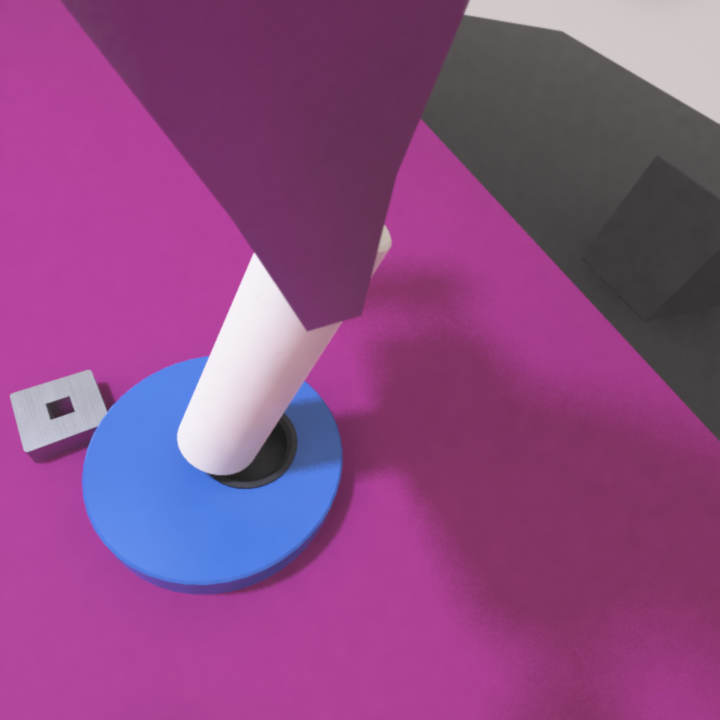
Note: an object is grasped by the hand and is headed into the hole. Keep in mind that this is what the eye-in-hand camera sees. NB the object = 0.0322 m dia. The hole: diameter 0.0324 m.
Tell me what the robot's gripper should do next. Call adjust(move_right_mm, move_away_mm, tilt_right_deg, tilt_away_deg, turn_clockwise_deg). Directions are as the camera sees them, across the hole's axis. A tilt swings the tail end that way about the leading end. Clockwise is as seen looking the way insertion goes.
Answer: adjust(11.9, 0.8, -20, -6, 0)
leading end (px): [219, 439]
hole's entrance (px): [249, 441]
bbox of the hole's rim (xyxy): [209, 408, 287, 477]
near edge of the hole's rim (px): [251, 477]
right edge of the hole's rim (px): [287, 437]
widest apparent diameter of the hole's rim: 79 px
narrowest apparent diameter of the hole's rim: 68 px
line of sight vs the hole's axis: 27°
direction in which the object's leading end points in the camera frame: [-0.49, 0.67, 0.56]
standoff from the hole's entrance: 5.8 mm
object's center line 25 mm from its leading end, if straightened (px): [215, 407]
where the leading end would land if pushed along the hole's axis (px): [219, 446]
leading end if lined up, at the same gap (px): [249, 434]
